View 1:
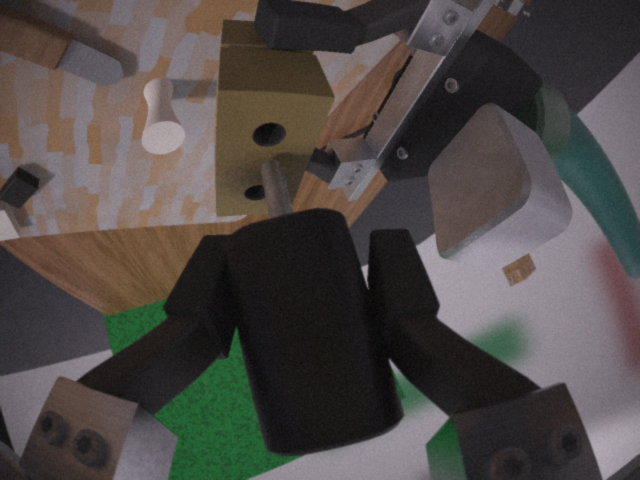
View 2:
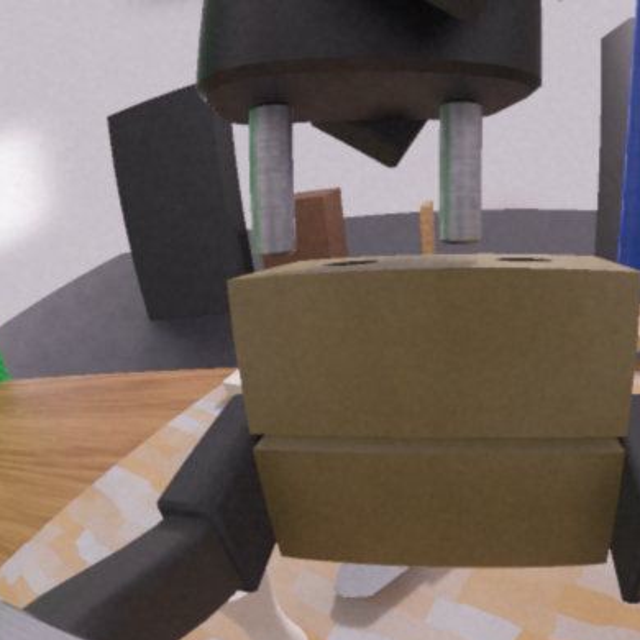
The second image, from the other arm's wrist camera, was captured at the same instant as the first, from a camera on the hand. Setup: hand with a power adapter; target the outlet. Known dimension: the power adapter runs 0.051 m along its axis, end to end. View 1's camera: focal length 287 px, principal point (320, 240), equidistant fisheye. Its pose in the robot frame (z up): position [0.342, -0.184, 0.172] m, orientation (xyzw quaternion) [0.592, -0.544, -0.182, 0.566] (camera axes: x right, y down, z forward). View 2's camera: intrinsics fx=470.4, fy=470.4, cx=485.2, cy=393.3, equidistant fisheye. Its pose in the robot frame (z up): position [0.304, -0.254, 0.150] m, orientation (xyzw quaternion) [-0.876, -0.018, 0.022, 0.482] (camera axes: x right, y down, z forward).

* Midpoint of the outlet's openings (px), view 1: (262, 167)
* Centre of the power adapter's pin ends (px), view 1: (278, 190)
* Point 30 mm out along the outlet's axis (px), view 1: (286, 307)
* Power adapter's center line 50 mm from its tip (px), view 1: (334, 419)
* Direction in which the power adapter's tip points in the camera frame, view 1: [-0.25, -0.89, 0.39]
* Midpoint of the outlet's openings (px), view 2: (435, 259)
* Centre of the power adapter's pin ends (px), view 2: (369, 247)
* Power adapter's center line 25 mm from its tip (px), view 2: (370, 13)
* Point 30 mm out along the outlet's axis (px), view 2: (436, 2)
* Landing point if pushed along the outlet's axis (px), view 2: (370, 265)
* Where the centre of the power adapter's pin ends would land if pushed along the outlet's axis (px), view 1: (277, 184)
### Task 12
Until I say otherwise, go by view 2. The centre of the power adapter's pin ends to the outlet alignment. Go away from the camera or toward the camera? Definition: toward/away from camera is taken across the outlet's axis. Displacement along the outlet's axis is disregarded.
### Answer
Away
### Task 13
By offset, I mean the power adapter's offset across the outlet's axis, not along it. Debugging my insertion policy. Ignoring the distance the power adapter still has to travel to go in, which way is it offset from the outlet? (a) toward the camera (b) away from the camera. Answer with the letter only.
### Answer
a
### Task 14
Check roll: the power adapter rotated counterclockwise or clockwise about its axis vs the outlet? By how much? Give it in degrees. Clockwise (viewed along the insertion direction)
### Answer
Counterclockwise, 19°
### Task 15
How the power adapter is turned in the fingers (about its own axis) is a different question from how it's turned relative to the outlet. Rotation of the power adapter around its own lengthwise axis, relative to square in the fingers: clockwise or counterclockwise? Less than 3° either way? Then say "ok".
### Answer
ok
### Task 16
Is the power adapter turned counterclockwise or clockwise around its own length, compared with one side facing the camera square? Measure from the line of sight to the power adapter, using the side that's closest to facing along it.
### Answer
Counterclockwise
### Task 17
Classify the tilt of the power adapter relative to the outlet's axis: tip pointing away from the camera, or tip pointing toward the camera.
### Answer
Away
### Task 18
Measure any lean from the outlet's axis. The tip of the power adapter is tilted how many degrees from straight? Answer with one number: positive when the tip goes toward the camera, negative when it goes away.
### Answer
-2°
